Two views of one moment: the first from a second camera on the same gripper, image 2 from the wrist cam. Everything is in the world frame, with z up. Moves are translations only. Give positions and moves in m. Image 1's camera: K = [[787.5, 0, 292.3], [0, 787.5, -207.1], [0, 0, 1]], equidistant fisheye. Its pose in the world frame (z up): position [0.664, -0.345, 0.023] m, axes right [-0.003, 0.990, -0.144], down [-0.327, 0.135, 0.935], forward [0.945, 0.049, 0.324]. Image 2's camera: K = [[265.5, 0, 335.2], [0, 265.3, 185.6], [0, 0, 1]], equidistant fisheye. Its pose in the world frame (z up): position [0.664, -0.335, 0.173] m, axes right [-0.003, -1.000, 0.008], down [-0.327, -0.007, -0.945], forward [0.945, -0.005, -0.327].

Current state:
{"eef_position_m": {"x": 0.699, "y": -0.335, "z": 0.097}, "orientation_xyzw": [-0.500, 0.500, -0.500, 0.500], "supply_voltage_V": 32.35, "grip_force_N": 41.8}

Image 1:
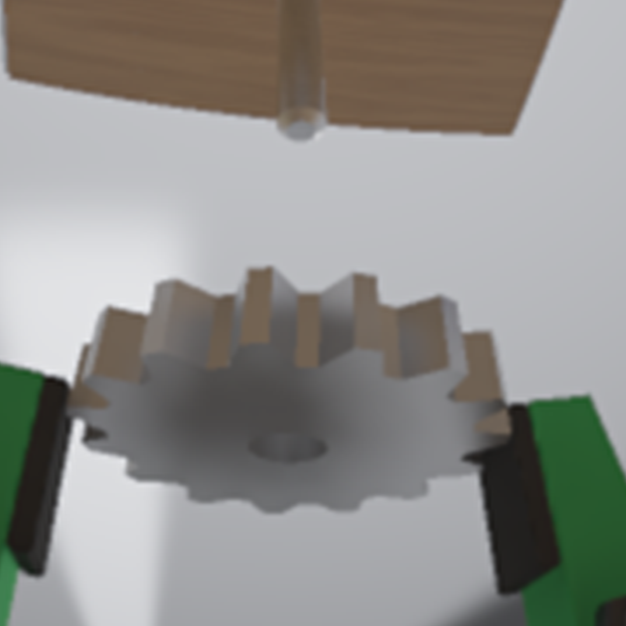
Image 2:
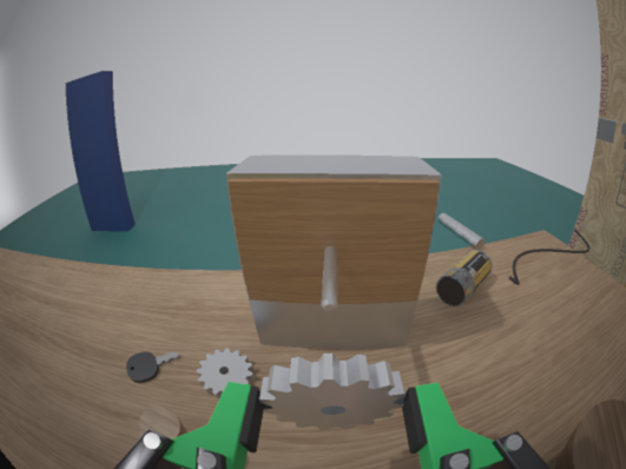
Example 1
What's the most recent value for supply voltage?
32.35 V

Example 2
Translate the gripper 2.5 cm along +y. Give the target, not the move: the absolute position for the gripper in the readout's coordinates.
{"x": 0.699, "y": -0.310, "z": 0.097}

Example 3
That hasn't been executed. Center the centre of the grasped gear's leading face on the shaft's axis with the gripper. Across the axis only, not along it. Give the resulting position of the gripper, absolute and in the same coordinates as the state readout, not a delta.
{"x": 0.699, "y": -0.334, "z": 0.096}
